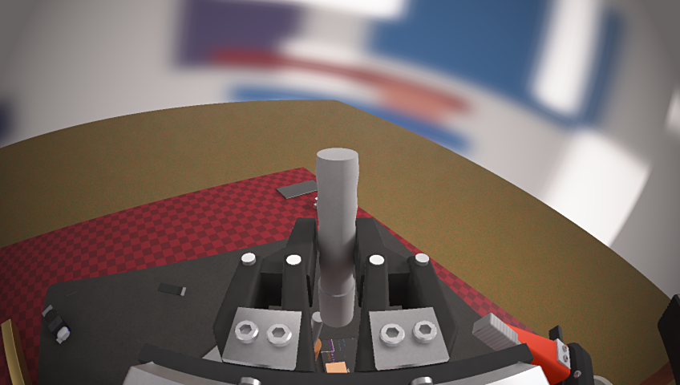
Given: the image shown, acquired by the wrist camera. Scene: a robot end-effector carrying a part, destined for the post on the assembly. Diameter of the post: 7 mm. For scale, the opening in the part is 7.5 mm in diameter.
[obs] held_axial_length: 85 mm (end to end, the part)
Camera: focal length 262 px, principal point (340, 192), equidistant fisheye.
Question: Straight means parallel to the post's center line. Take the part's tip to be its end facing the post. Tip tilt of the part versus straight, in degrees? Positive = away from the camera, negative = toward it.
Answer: -2°

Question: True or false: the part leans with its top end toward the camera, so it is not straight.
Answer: False

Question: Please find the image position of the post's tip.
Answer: (318, 316)

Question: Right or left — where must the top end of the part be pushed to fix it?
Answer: It must be pushed to the right.

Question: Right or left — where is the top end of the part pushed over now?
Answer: It is pushed over to the left.

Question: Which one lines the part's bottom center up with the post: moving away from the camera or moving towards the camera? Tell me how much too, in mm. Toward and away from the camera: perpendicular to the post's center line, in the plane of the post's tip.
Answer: Away, 3 mm

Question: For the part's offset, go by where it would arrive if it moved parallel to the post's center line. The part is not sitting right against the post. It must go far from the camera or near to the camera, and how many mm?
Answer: Far from the camera, by 3 mm.

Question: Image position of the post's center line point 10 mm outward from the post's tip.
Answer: (321, 307)

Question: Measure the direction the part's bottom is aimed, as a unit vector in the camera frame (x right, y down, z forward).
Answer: [-0.01, 0.90, 0.44]

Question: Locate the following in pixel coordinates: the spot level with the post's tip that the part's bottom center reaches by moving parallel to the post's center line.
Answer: (332, 325)

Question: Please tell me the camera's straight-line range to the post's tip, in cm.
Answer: 15.2 cm

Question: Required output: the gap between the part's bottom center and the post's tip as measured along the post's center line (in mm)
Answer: 11 mm

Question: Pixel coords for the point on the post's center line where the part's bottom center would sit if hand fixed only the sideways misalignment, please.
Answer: (321, 305)

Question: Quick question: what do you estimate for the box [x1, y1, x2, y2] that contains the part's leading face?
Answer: [320, 302, 353, 327]

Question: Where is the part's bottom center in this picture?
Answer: (336, 314)
